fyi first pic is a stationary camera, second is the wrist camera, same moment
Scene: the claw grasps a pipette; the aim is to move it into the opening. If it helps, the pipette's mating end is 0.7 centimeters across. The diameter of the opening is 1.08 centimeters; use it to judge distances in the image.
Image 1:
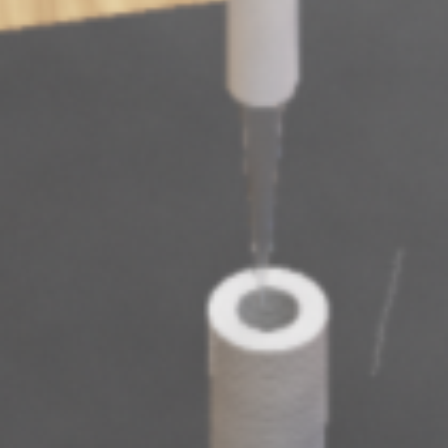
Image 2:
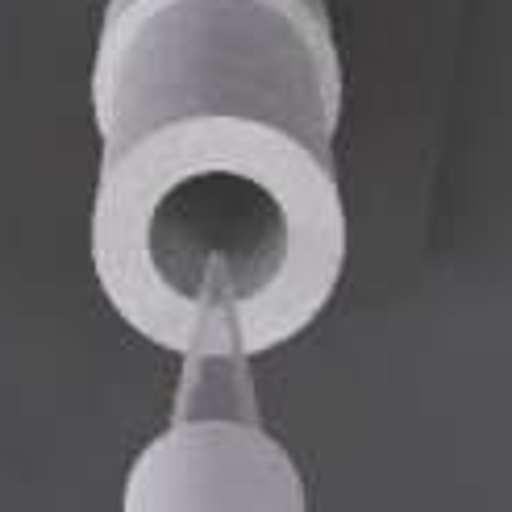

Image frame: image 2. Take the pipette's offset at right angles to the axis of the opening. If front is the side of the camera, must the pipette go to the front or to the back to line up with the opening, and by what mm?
To the front, 1 mm.
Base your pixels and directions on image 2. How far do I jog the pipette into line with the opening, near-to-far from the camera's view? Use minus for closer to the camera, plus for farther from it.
-1 mm
